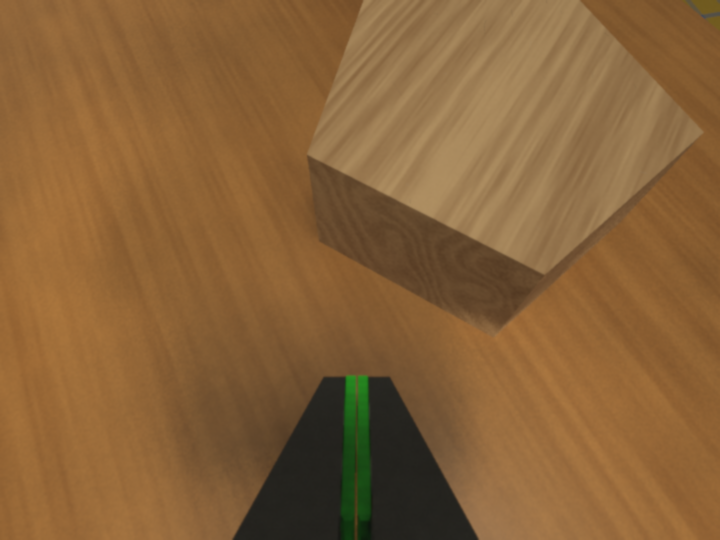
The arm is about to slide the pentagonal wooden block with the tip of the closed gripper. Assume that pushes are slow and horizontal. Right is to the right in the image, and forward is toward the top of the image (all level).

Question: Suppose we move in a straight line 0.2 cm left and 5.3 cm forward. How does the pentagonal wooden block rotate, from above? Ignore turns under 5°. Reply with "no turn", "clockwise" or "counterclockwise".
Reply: clockwise

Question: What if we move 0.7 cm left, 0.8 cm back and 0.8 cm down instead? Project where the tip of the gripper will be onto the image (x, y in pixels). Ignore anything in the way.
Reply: (320, 462)

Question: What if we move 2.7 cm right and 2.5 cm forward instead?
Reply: (493, 280)
